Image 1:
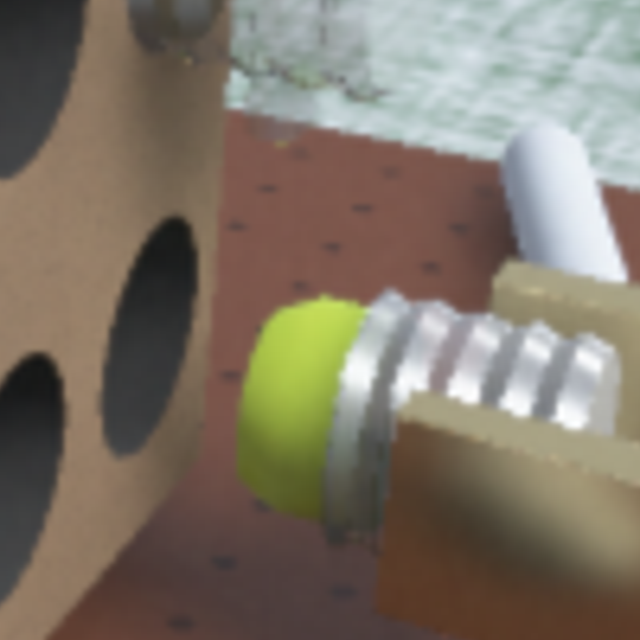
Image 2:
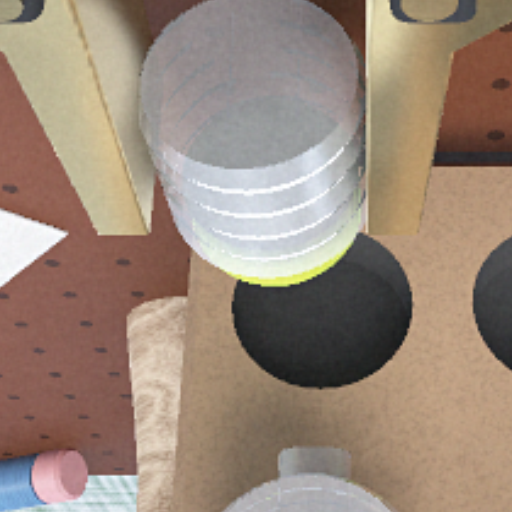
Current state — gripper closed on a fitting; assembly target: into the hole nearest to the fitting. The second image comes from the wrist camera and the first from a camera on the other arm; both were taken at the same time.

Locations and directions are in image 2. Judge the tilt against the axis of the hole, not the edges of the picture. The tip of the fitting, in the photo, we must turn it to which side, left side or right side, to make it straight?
left

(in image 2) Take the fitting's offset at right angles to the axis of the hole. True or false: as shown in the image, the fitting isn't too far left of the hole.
False

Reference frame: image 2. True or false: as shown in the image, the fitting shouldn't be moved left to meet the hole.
True

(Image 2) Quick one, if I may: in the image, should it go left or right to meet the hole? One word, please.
right

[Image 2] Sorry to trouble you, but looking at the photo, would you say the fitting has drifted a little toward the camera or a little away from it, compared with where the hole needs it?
away
